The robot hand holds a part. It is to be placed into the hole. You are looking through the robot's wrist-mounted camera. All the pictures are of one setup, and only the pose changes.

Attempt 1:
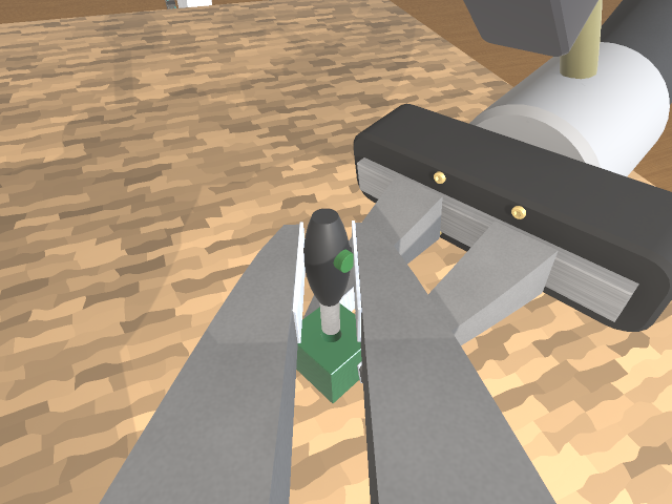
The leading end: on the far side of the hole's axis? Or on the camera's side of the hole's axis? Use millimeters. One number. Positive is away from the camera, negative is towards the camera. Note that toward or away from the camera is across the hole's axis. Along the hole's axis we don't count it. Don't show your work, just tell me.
0.0
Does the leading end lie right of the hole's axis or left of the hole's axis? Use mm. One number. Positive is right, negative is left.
0.0
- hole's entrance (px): (331, 334)

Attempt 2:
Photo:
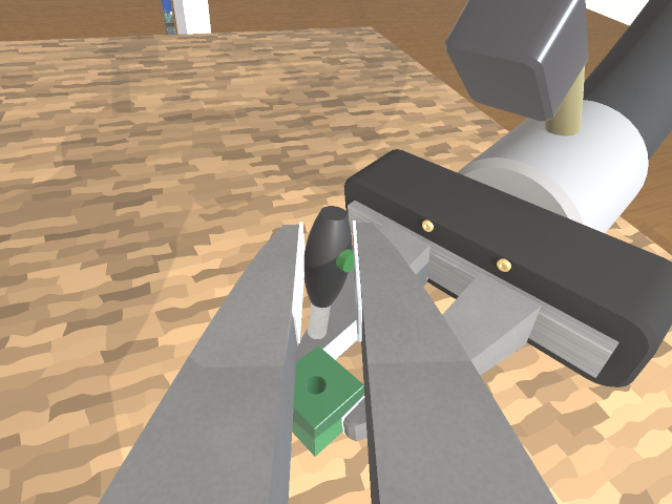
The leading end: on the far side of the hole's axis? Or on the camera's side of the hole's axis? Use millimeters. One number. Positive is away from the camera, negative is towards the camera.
7.6
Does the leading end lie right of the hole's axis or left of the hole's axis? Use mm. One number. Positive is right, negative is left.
0.5
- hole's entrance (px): (316, 384)

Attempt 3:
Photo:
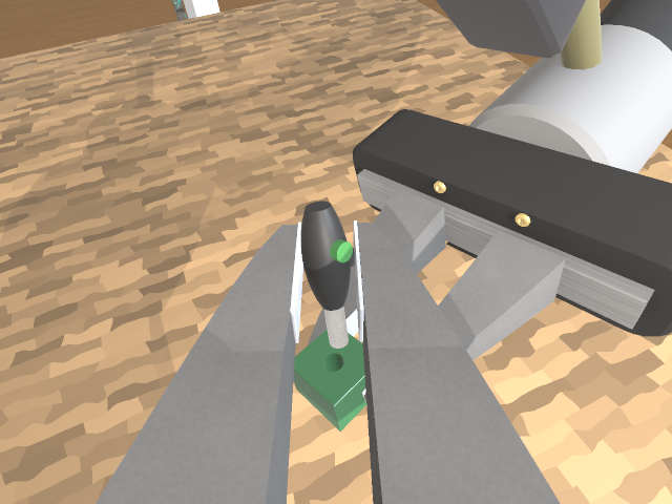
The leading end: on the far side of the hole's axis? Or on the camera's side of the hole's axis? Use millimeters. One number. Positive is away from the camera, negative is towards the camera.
-1.2
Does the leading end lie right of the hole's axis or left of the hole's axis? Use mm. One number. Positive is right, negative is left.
2.8
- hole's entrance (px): (333, 362)

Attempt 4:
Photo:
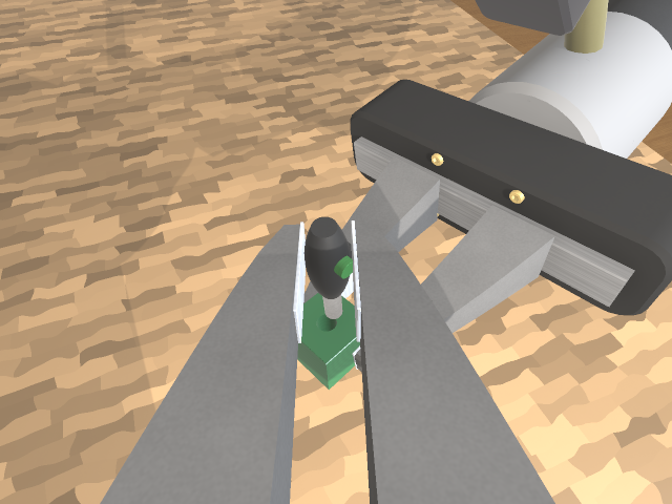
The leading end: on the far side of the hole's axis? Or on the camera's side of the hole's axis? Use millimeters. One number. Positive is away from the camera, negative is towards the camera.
3.6
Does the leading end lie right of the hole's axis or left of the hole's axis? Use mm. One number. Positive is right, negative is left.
2.5
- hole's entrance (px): (326, 322)

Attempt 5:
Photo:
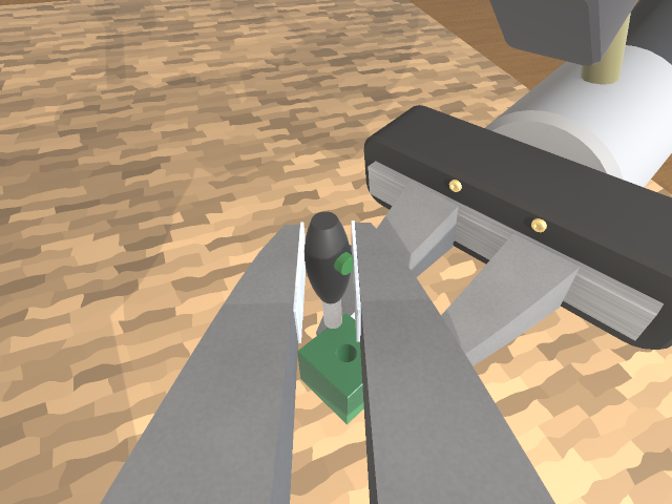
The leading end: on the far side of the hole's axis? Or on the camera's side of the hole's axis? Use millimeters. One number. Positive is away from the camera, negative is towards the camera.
9.5
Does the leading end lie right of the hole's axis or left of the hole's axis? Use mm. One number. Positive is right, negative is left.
-3.9
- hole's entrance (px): (346, 353)

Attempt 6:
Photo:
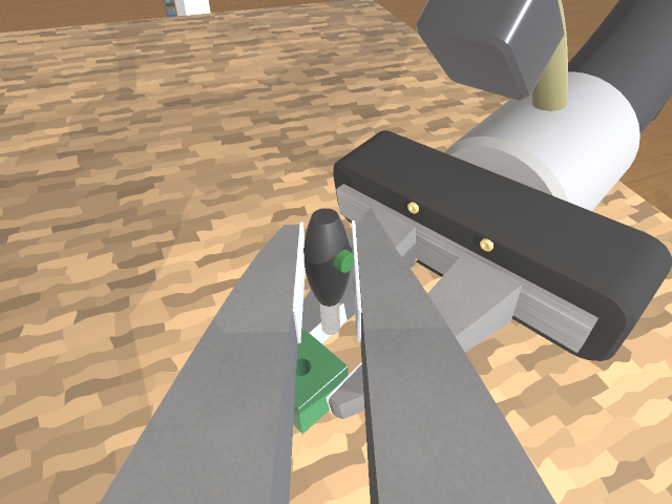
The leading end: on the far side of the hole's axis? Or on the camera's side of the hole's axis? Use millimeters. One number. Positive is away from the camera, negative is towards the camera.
2.7
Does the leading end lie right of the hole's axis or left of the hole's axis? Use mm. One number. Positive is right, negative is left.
10.3
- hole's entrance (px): (301, 367)

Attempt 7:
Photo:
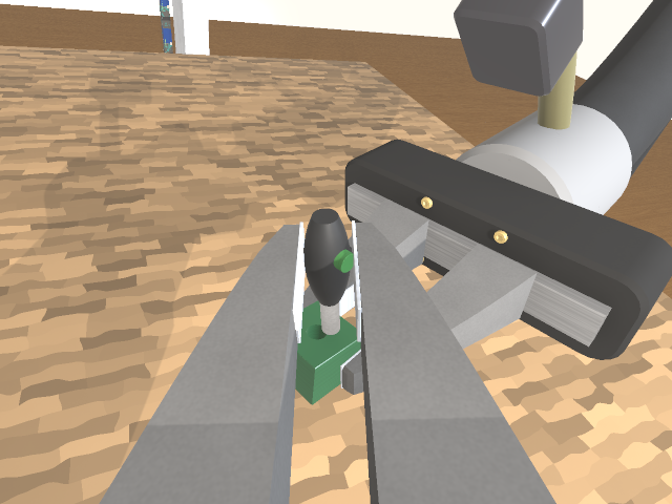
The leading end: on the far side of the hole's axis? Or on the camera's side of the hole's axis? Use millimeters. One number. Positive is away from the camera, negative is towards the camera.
0.4
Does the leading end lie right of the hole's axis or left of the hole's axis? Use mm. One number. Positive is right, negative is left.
4.2
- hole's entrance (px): (316, 331)

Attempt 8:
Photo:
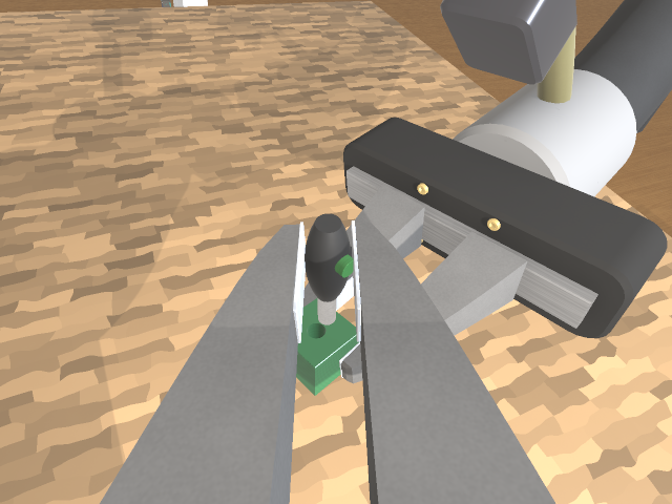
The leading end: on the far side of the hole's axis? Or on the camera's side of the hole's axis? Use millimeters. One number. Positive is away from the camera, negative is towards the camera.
-2.5
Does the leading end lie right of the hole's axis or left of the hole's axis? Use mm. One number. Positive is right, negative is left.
3.4
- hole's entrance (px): (316, 330)
